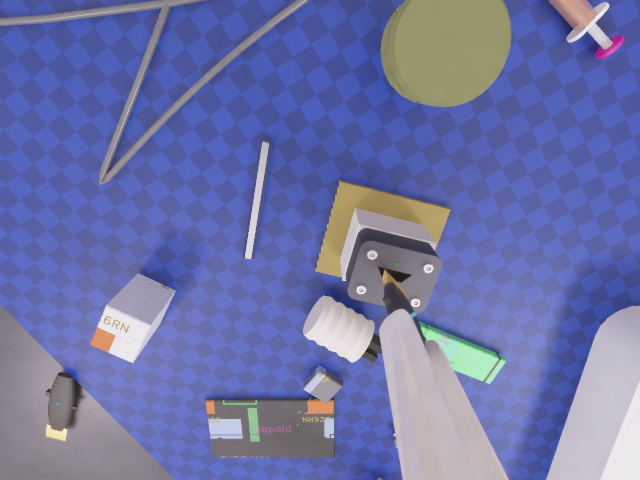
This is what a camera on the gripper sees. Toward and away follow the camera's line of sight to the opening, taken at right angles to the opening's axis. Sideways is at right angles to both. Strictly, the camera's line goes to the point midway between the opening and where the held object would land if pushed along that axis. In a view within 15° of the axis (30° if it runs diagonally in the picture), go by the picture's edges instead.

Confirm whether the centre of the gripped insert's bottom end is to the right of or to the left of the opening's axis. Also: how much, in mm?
Left, 1.6 mm

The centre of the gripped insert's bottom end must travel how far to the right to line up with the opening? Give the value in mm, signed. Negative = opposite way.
1.6

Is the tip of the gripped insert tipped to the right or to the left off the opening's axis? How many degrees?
0°

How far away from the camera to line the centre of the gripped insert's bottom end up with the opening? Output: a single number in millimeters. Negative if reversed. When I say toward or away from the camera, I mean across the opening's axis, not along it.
-0.3

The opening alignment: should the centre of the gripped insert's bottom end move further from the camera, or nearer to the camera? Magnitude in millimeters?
Nearer, 0.3 mm

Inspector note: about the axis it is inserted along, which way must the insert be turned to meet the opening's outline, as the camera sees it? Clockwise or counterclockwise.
counterclockwise
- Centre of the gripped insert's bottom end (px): (391, 281)
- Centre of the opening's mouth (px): (393, 275)
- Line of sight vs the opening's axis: 27°
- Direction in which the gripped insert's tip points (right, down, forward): [0.02, -0.34, 0.94]
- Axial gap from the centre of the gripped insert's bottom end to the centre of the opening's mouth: 3.8 mm
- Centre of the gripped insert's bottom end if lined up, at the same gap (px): (394, 279)
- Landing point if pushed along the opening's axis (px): (389, 277)
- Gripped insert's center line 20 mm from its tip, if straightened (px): (399, 305)
